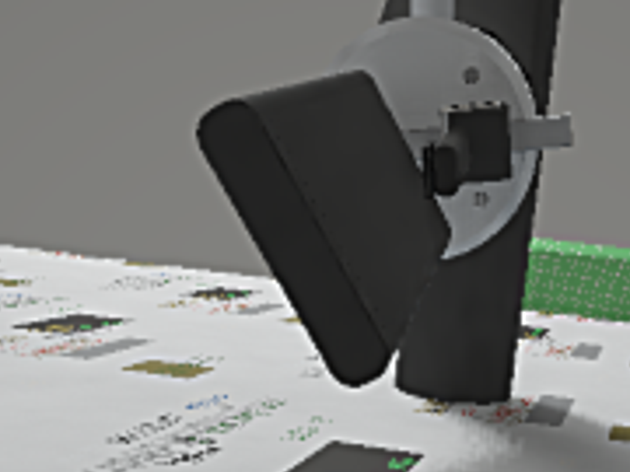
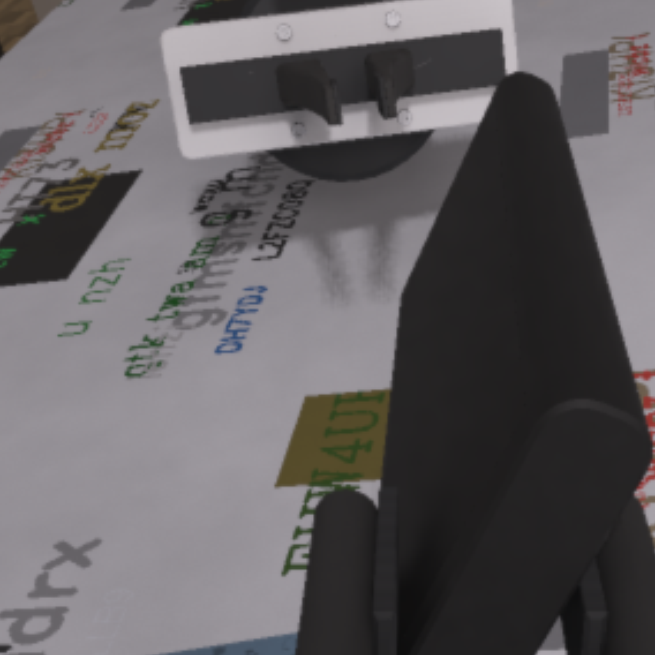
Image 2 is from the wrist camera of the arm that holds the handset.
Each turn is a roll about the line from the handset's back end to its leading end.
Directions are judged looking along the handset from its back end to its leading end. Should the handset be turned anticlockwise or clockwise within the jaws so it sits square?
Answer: anticlockwise
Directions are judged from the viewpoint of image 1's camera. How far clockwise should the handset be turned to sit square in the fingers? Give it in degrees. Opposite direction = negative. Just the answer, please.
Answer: 23
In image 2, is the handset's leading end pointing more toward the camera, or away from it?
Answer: away
